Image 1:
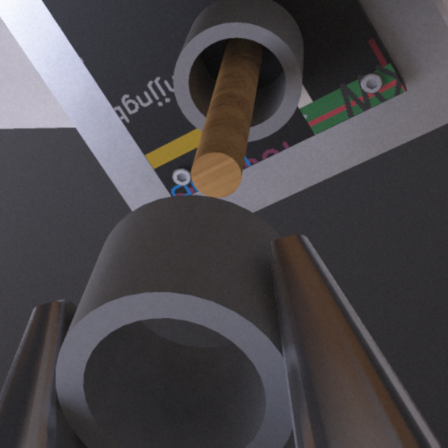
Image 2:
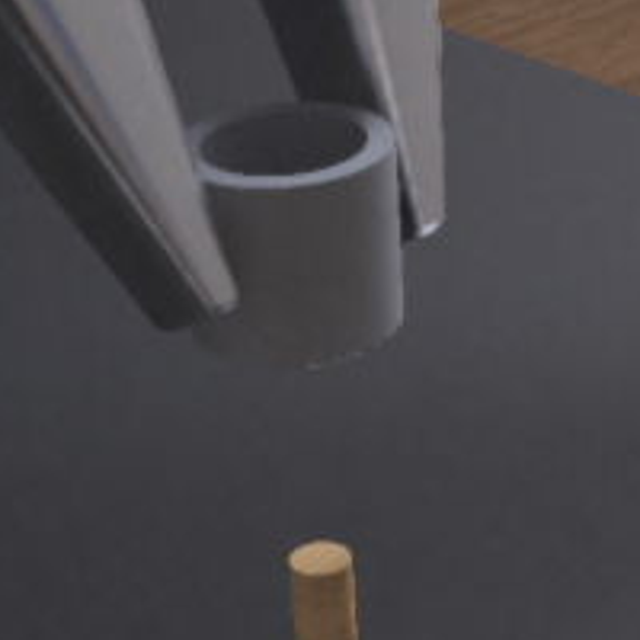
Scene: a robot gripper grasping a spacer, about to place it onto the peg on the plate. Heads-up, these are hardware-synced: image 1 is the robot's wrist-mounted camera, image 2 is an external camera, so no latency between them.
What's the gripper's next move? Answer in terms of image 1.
It's lined up and straight, so push it straight on.
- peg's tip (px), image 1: (216, 175)
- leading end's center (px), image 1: (197, 284)
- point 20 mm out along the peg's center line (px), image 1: (201, 238)
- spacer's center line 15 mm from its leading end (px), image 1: (181, 357)
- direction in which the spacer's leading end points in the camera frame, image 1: [0.20, -0.40, 0.89]
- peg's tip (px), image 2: (320, 558)
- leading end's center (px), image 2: (296, 320)
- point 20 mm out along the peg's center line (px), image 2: (309, 416)
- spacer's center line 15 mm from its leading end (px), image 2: (287, 198)
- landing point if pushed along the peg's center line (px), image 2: (315, 563)
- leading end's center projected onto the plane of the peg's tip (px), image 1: (221, 169)
